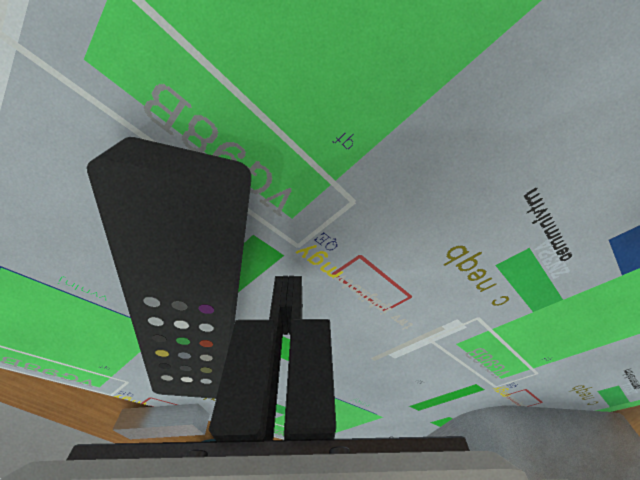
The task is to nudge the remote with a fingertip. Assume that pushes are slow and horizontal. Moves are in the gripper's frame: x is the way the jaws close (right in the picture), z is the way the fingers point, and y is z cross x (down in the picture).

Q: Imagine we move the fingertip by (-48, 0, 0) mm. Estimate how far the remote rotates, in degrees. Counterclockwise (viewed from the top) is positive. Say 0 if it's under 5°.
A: 16

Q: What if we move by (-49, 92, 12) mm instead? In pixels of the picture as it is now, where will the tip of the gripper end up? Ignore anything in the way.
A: (227, 361)
